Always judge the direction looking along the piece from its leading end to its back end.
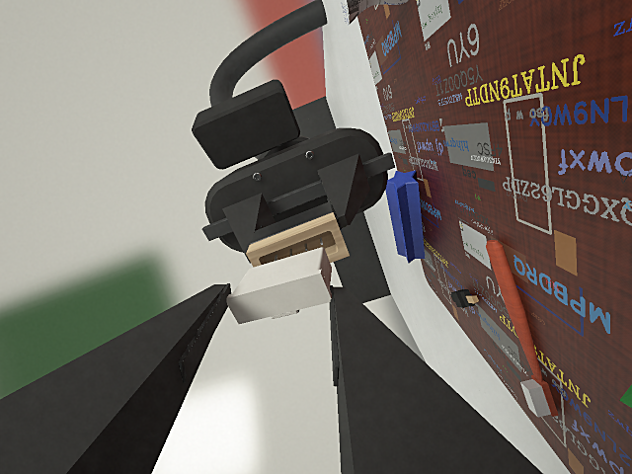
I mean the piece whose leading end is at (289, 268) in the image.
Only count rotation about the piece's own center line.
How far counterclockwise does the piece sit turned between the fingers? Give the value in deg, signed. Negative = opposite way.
-21
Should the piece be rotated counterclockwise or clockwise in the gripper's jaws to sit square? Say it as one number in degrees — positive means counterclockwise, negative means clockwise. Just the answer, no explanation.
+21
